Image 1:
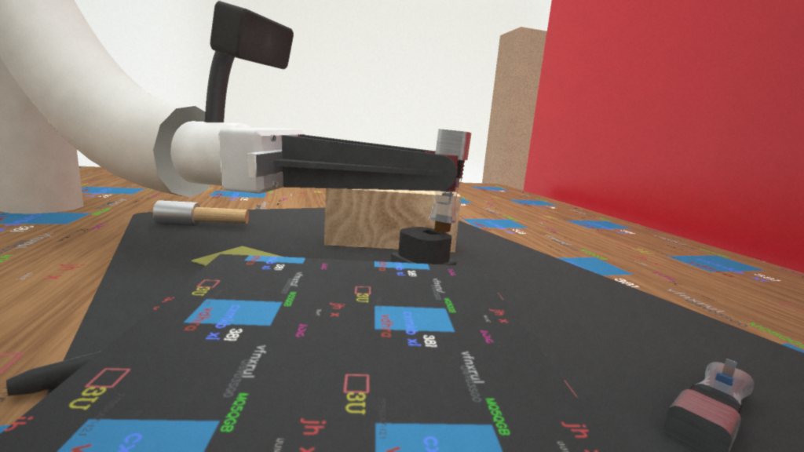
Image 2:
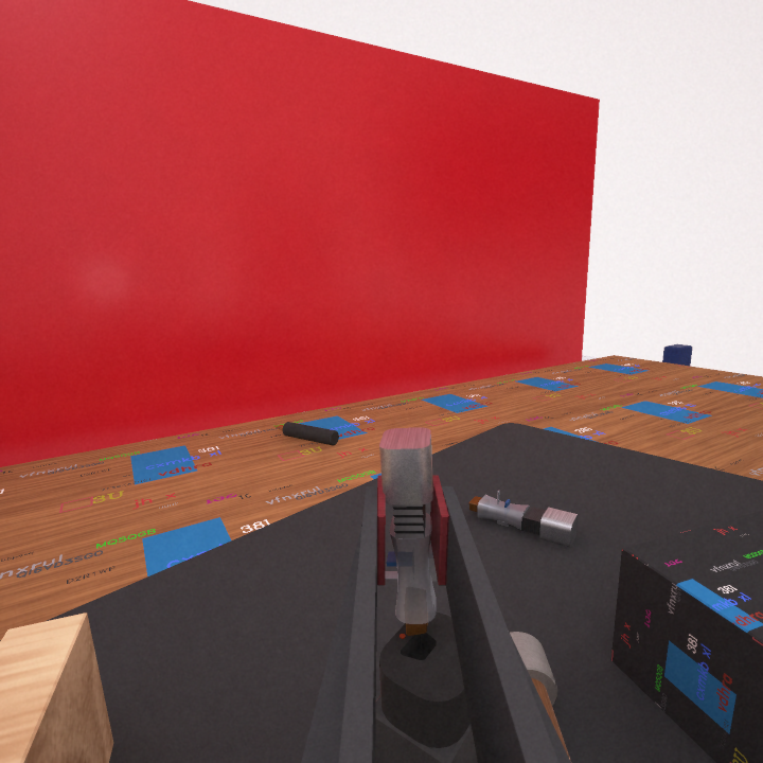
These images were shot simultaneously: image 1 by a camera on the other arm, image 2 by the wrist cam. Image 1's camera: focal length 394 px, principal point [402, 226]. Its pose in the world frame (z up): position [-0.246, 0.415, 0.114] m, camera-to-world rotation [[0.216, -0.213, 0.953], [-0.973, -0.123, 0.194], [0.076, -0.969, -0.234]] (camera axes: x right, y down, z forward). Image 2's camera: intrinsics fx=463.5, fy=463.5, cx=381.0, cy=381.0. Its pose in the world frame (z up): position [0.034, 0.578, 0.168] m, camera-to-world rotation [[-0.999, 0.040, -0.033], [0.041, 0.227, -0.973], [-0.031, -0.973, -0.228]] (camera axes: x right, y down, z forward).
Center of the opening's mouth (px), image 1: [430, 232]
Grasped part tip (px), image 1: [441, 230]
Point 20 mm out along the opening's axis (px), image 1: [433, 204]
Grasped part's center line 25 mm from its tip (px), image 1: [446, 195]
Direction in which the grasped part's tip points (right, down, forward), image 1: [-0.11, 0.97, 0.21]
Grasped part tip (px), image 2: [417, 624]
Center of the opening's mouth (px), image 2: [420, 645]
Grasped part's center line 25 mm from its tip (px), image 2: [413, 559]
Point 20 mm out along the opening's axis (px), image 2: [419, 593]
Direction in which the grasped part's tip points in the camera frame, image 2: [0.07, 0.98, 0.20]
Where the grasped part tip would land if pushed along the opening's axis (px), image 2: [417, 629]
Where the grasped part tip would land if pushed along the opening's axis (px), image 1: [440, 233]
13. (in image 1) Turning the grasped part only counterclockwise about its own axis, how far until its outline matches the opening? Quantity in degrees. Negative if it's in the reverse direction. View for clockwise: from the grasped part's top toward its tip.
-30
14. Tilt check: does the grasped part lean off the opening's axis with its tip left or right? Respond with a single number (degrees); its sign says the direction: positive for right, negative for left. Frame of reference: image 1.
-2
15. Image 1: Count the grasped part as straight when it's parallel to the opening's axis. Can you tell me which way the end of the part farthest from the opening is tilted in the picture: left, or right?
Right
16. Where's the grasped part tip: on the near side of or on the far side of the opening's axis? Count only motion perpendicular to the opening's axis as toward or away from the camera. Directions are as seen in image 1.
Near side
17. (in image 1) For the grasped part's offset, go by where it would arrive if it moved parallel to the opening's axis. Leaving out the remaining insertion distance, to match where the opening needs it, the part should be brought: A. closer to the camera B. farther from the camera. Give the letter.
B
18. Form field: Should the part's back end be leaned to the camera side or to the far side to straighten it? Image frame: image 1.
The back end should be leaned 2° to the camera side.
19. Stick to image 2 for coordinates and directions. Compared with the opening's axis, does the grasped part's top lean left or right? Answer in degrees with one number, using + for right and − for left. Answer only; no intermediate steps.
-2
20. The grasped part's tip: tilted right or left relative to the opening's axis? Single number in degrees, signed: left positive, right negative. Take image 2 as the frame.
-2
